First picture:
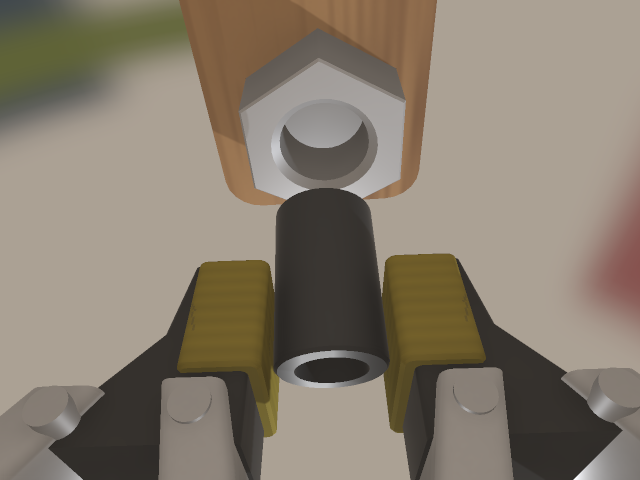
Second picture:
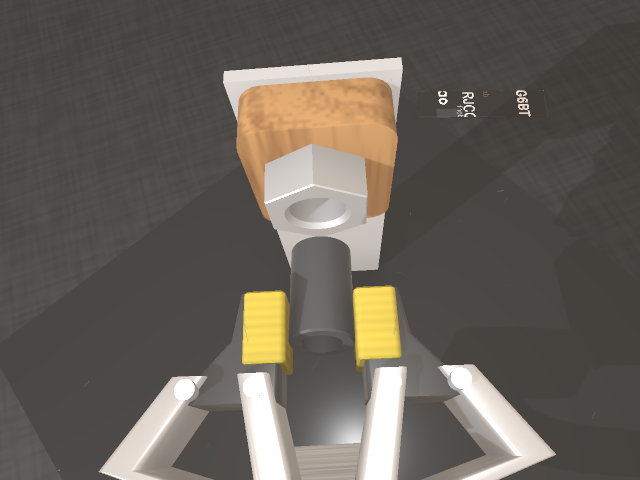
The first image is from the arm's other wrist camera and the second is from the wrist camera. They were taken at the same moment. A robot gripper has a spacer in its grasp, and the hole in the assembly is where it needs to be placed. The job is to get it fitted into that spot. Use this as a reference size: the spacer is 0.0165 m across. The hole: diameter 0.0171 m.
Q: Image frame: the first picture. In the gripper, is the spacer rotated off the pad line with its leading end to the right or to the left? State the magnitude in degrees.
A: 1.1 degrees left

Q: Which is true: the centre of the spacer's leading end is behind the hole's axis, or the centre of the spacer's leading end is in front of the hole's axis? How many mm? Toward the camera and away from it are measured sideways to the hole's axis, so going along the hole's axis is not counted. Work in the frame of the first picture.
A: 5 mm behind

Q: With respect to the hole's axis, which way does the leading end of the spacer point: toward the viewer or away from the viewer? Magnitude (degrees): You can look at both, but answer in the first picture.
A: 11.3 degrees toward

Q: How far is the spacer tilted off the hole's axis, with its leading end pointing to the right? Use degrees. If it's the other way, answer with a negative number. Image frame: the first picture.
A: -1.1
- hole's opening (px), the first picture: [324, 148]
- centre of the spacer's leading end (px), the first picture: [323, 219]
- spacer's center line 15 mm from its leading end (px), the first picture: [327, 296]
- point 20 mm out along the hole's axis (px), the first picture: [327, 218]
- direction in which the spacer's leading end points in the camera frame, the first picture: [-0.04, -0.83, 0.56]
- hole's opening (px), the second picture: [318, 214]
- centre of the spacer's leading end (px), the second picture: [321, 253]
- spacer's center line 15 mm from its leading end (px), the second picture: [321, 301]
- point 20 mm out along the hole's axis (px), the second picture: [320, 276]
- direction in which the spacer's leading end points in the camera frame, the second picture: [-0.01, -0.82, 0.57]
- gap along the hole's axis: 15 mm
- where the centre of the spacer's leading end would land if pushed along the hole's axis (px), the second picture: [319, 206]
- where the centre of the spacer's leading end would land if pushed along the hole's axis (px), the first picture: [322, 169]
